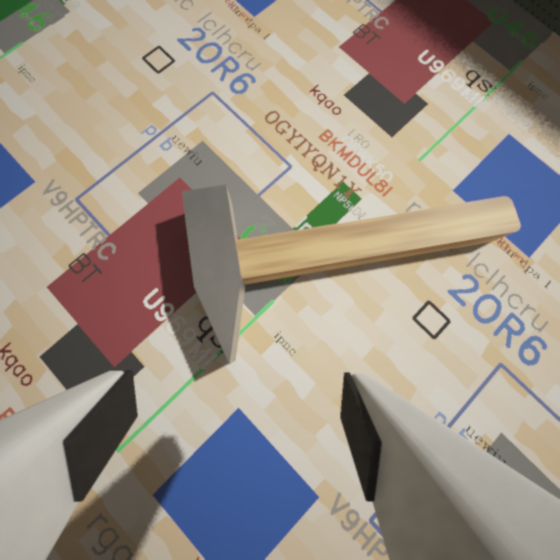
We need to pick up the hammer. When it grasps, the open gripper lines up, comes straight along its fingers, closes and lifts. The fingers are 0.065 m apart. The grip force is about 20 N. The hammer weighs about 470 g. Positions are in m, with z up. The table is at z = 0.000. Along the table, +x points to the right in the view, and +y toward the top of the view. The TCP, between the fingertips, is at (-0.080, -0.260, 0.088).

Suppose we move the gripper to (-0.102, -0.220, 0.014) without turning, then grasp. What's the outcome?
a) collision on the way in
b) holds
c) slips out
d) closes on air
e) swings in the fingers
b

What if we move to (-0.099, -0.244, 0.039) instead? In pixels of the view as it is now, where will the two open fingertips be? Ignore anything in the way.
(145, 339) and (278, 341)
